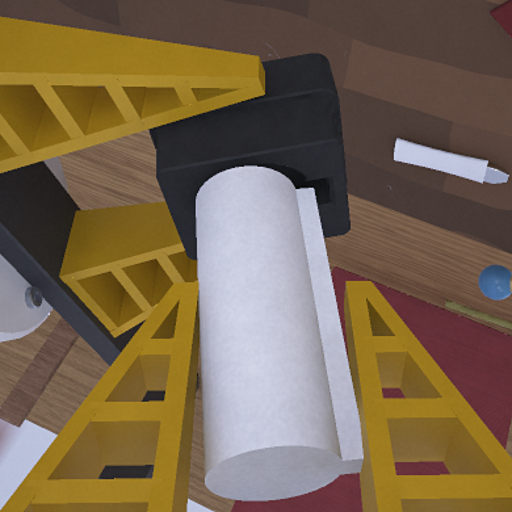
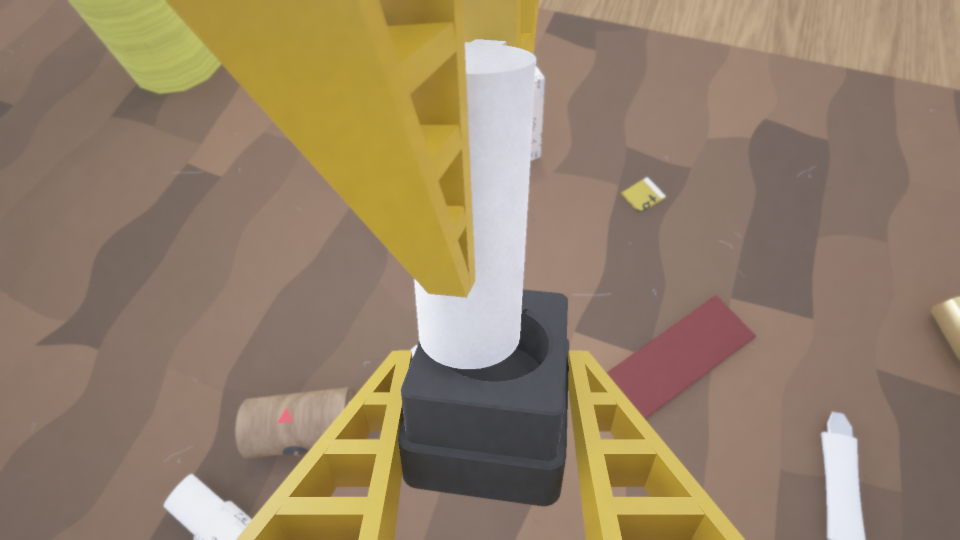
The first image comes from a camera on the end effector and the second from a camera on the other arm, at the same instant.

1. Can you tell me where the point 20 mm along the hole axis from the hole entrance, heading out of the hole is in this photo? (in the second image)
(495, 248)
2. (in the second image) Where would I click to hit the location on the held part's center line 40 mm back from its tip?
(467, 121)
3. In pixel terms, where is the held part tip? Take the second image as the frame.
(469, 333)
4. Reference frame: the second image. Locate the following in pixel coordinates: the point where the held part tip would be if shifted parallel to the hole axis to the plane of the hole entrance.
(469, 342)
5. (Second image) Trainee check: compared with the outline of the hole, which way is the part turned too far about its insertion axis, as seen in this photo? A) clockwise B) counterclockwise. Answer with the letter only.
A
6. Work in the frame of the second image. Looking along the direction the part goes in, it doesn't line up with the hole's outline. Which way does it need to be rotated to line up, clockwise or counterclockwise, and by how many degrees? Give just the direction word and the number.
counterclockwise 8
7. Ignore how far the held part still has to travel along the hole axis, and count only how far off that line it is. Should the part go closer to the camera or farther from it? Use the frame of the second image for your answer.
Farther
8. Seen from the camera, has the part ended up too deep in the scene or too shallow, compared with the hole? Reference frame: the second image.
Too shallow
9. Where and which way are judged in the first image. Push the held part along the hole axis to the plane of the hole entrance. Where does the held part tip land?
(245, 192)
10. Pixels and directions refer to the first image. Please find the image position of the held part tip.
(246, 201)
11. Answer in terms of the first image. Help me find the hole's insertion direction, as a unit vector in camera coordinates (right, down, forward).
[-0.11, -0.71, 0.70]
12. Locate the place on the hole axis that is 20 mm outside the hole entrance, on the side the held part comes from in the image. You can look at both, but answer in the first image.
(270, 294)
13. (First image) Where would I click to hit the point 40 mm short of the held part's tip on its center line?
(268, 411)
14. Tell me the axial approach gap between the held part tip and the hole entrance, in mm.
2.2 mm
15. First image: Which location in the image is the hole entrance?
(259, 205)
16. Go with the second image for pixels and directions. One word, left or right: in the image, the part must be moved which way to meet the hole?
right
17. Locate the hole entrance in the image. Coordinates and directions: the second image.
(493, 337)
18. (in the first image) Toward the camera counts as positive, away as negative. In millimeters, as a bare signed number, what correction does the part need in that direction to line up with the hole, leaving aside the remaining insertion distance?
-4.1
